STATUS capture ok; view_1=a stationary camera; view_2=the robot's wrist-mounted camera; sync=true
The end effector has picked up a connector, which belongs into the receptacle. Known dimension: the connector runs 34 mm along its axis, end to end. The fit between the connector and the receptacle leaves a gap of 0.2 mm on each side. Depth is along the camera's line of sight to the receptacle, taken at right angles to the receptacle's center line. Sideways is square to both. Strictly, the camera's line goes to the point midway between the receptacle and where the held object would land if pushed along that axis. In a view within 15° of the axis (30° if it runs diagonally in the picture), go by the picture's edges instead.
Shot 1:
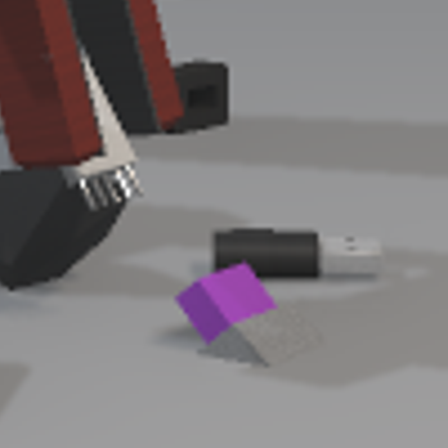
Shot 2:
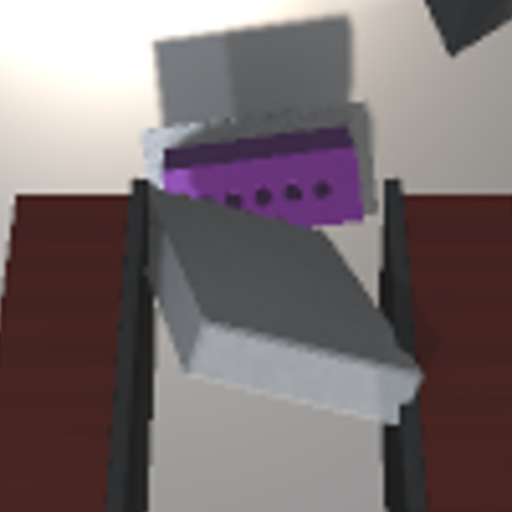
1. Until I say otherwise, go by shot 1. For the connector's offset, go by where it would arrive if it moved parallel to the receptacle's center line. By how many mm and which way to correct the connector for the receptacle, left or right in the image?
5.6 mm right
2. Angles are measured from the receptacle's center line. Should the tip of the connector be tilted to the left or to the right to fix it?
The tip should be tilted to the right.
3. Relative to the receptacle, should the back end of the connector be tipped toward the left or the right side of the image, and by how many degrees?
Toward the left side, 9 degrees
